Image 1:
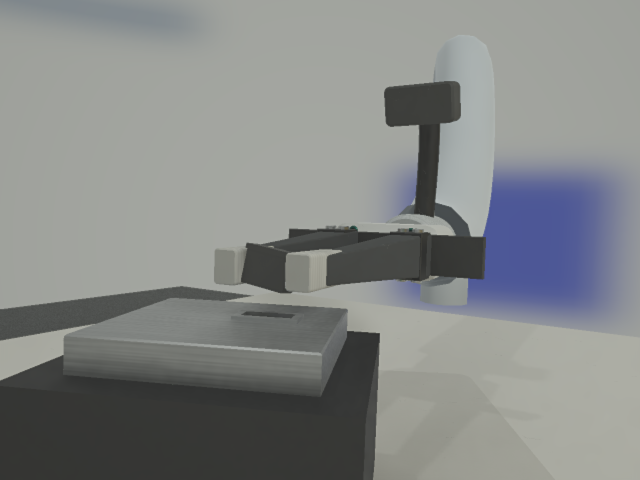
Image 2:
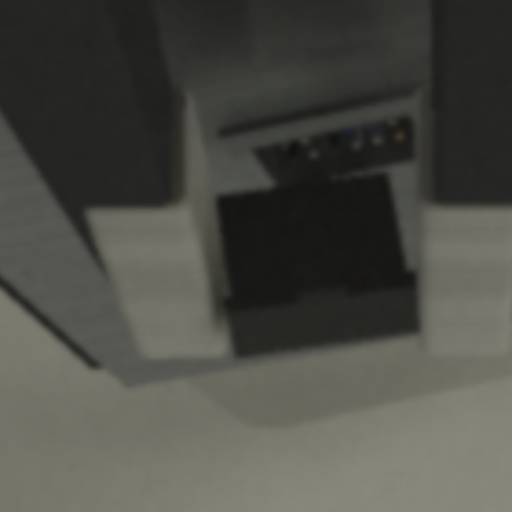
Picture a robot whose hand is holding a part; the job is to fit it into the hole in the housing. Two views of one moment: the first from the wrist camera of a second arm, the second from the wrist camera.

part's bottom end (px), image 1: (266,287)
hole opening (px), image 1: (268,314)
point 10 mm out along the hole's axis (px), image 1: (269,286)
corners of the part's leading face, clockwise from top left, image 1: (240,282), (251,281), (292,293), (281,293)
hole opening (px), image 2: (341,153)
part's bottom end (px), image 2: (304,205)
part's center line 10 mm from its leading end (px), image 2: (318,285)
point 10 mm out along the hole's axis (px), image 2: (342,235)
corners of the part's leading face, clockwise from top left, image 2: (214,193), (387,169), (390,216), (224,240)
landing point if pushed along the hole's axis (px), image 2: (304,130)
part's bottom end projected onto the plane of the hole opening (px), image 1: (265,311)

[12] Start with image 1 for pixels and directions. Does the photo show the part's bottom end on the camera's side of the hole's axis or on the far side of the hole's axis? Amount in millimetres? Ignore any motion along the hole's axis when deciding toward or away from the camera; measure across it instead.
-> far side, 5.4 mm

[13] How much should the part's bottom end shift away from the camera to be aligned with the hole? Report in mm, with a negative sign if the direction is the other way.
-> -5.4

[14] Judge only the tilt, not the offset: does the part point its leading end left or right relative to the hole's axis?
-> left

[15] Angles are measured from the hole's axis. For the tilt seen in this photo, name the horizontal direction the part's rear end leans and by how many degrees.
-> Right, 10°

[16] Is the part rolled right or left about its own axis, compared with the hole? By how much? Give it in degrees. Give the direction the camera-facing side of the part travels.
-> left, 18°

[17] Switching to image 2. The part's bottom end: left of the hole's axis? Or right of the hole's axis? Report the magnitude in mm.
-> left, 4.0 mm

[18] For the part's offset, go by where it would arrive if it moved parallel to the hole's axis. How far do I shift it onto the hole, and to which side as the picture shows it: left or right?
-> 4.0 mm to the right

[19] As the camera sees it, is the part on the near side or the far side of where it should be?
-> the near side

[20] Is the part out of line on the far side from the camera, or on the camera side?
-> On the camera side, 3.7 mm.
